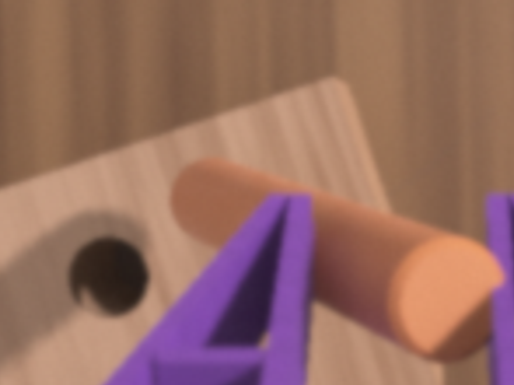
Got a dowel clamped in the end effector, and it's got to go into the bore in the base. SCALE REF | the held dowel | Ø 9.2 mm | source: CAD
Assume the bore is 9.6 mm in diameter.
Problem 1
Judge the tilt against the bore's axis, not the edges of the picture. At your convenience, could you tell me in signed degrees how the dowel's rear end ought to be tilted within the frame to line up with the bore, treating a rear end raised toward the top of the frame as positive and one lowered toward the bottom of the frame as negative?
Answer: +4°
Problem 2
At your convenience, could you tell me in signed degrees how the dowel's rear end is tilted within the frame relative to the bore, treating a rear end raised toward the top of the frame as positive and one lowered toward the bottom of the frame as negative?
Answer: -4°
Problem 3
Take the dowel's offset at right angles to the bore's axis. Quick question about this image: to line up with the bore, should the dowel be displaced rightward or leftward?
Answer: It should be displaced leftward.
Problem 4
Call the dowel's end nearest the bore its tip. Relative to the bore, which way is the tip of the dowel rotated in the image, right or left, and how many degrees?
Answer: Left, 21 degrees
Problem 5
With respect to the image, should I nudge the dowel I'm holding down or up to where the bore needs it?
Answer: down
